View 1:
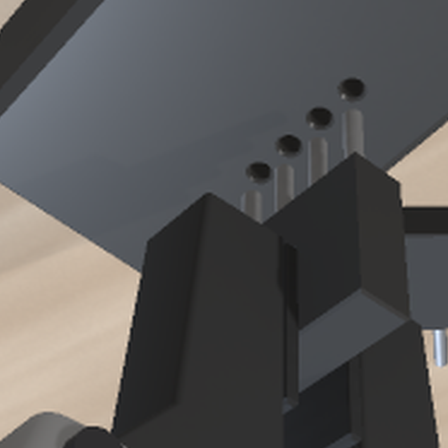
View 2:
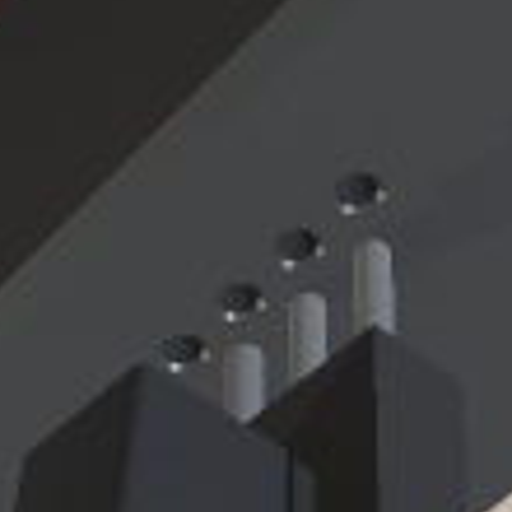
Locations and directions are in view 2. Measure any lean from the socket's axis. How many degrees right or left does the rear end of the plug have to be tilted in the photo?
5.3° right.
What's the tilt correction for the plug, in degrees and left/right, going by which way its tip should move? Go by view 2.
5.3° left
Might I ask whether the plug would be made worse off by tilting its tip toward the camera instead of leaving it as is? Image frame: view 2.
No
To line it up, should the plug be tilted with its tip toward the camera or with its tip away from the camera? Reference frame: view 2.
Tilt it 4.7° with its tip toward the camera.
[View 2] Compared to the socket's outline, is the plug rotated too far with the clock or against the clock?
with
